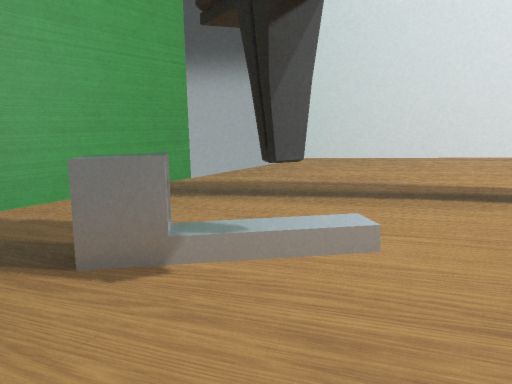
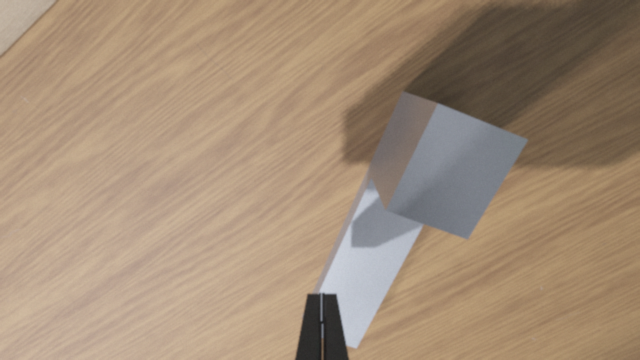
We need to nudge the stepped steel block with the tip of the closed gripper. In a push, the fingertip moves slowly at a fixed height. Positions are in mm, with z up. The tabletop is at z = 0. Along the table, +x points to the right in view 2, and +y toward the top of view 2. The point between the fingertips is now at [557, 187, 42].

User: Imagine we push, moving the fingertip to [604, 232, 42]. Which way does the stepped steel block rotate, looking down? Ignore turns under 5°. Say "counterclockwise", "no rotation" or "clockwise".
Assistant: no rotation

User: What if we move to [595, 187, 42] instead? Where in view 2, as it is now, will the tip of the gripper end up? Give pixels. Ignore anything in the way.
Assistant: [418, 306]

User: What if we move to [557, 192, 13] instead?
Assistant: [322, 254]

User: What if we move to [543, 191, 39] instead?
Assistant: [288, 290]

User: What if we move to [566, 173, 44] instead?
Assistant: [345, 335]

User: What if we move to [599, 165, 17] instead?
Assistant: [406, 305]
